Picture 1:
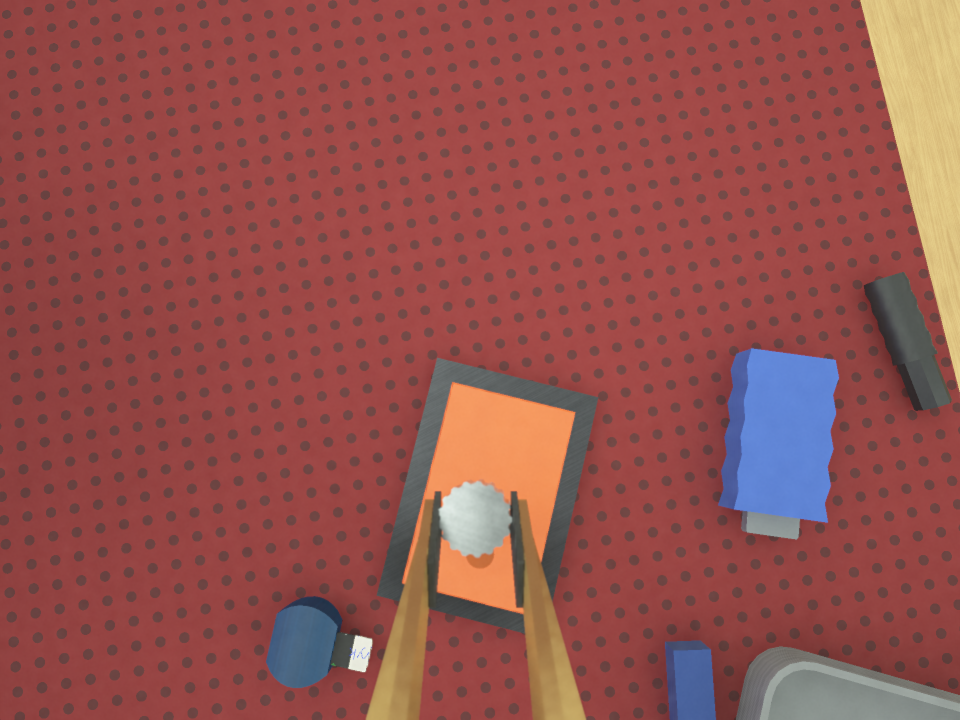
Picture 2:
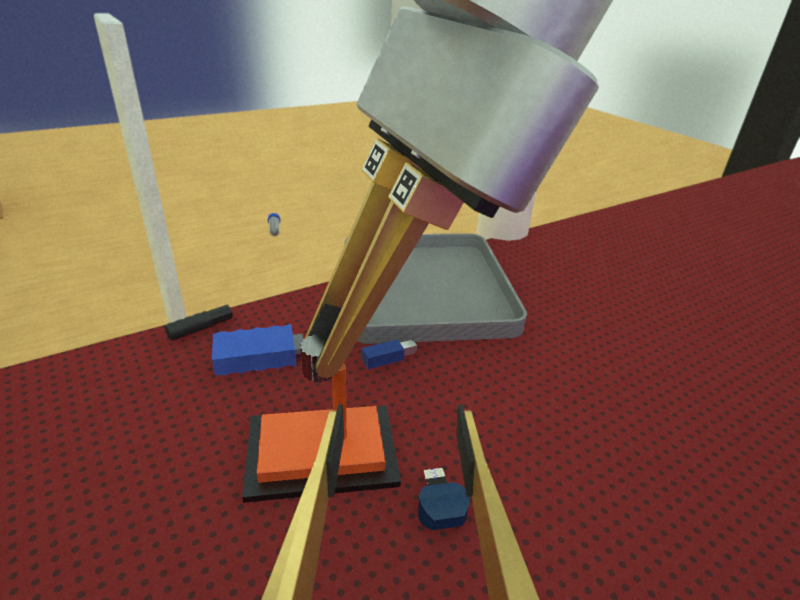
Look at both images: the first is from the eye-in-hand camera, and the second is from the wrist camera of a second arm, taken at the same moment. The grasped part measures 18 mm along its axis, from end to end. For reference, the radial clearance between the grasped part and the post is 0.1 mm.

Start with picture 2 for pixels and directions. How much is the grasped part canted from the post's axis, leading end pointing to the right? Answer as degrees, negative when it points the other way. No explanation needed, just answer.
0
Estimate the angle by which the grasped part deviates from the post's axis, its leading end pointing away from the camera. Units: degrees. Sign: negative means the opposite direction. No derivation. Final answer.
3
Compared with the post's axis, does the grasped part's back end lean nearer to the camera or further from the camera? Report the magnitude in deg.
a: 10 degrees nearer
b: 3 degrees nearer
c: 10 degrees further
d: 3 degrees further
b
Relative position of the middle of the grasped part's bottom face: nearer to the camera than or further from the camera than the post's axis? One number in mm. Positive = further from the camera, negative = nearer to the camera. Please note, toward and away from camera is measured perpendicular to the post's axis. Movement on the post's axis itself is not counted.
-3.2
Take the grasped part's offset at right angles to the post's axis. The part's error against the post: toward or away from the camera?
Toward
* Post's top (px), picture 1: x=480, y=554
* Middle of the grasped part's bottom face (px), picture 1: x=478, y=512
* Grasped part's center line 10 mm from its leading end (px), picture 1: x=476, y=516
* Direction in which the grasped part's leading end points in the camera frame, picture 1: [0.05, 0.14, 0.99]
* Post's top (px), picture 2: x=338, y=366
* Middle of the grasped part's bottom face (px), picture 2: x=319, y=370
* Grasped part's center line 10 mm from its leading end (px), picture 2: x=318, y=356
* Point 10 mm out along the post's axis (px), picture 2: x=338, y=351
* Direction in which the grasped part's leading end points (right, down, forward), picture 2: [-0.05, 0.80, 0.59]
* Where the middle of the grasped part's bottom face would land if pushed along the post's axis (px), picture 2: x=319, y=371
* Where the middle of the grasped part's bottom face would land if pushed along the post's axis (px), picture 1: x=478, y=512
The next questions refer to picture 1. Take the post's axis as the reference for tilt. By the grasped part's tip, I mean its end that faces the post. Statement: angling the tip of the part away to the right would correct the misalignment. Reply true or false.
false
